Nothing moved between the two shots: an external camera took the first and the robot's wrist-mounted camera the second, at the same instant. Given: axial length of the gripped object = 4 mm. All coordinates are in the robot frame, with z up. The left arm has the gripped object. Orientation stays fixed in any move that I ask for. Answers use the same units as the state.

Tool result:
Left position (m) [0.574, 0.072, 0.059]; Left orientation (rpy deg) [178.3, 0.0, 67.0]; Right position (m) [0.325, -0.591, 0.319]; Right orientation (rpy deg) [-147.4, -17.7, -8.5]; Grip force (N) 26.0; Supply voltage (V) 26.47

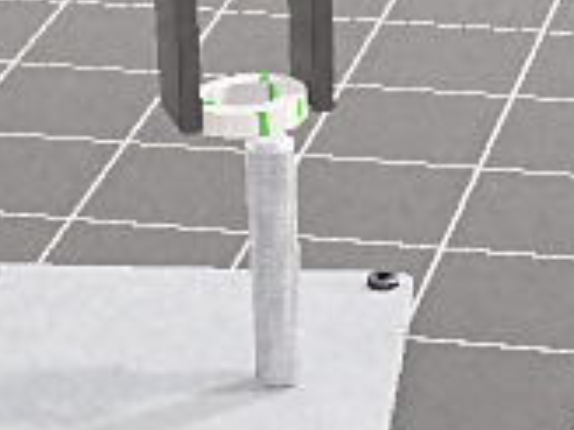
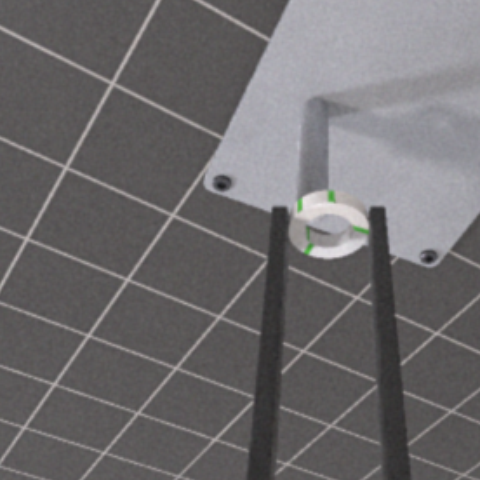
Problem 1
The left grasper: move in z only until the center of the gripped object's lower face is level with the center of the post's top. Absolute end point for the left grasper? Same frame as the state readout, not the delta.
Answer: [0.574, 0.072, 0.053]

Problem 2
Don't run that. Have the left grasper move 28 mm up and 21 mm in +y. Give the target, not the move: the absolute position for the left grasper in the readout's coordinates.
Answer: [0.574, 0.093, 0.087]

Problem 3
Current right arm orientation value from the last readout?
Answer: [-147.4, -17.7, -8.5]
